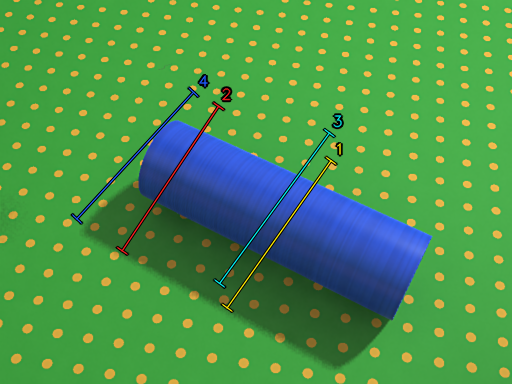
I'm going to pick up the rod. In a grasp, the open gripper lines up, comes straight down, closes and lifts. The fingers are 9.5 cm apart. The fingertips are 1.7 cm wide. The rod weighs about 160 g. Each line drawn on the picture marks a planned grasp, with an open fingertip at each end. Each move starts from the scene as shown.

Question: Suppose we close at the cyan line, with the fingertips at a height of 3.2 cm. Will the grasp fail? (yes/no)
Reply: yes

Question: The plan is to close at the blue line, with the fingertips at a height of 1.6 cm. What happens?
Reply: The fingers miss it, and close on air.
